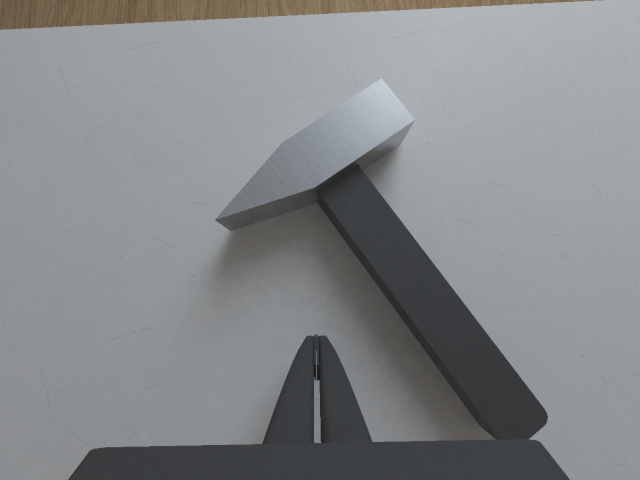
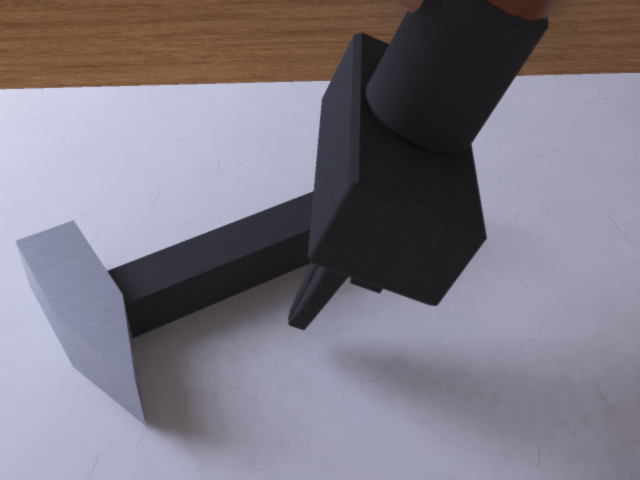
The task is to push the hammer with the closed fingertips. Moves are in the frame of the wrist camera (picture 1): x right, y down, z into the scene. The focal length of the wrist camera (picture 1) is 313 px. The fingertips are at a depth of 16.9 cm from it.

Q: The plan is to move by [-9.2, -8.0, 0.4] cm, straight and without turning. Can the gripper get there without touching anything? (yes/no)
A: yes
